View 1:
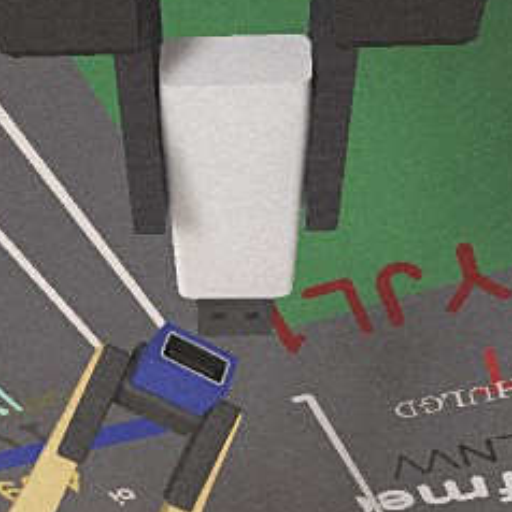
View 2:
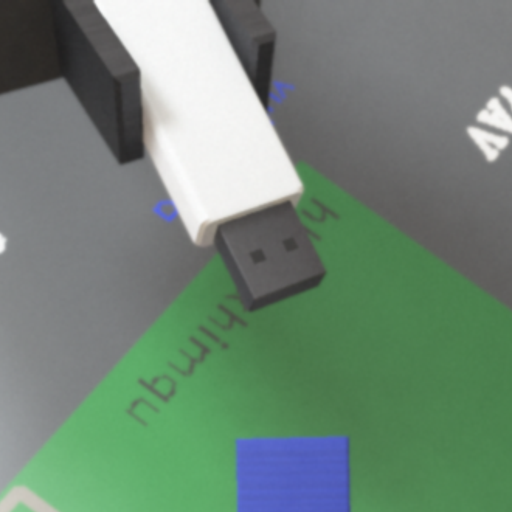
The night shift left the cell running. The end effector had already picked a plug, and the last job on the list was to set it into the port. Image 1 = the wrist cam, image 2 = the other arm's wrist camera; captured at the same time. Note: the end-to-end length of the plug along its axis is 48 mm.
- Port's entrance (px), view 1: (195, 358)
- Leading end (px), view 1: (235, 325)
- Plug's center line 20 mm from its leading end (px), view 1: (235, 241)
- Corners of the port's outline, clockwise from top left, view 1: (170, 332), (228, 362), (220, 384), (162, 354)
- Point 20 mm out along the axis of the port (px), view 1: (238, 314)
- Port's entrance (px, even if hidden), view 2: (292, 441)
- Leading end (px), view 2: (288, 293)
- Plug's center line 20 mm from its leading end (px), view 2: (226, 170)
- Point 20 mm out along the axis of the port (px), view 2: (289, 305)
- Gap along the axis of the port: 21.0 mm
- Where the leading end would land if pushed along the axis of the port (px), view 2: (291, 439)
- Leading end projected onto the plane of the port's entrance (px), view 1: (190, 370)
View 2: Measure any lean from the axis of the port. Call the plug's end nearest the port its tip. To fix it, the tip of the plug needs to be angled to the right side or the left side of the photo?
It needs to be angled to the left side.
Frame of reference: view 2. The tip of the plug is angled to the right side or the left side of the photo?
It is angled to the right side.
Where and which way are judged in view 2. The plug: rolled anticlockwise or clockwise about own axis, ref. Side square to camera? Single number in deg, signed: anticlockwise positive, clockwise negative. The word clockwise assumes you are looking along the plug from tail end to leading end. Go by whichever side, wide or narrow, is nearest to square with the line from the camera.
25
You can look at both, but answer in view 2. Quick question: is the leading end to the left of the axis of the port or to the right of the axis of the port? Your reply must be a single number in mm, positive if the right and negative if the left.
-0.2
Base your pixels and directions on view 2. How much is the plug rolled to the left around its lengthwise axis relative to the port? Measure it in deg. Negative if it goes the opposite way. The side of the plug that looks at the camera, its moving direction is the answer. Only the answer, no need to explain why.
-17
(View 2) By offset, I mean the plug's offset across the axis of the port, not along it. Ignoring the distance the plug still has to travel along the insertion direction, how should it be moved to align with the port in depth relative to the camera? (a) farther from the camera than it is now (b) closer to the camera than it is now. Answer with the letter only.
a
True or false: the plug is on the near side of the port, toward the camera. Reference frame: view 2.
True
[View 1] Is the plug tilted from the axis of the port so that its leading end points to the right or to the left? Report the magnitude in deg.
23 degrees right
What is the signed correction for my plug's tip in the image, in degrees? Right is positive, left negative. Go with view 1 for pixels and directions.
-23°
